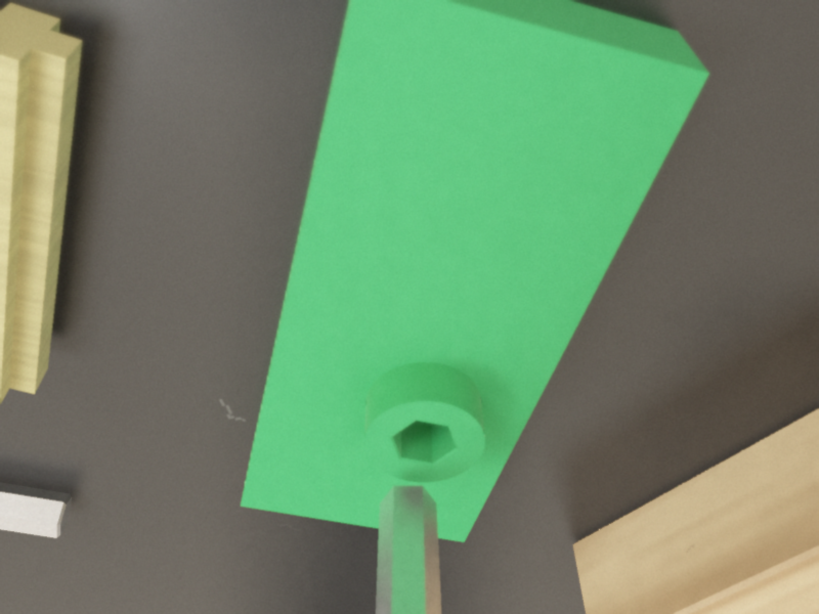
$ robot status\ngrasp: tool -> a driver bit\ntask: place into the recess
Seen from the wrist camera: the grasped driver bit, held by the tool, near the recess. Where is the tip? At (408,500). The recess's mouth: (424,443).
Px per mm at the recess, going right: 9.0
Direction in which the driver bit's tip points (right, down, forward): [0.00, -0.54, 0.84]
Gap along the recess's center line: 2 mm
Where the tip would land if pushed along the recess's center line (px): (408,484)
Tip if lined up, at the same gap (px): (424,459)
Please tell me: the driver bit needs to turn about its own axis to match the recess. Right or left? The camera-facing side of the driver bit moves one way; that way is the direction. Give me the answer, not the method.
Right
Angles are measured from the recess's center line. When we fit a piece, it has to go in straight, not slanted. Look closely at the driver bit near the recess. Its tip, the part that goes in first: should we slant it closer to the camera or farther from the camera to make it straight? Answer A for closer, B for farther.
A
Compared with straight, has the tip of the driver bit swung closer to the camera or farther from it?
farther
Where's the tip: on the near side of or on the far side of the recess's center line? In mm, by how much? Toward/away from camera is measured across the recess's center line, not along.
Far side, 7 mm
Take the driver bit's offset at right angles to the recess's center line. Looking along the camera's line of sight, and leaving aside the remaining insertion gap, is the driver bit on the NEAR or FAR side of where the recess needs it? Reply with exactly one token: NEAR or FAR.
FAR
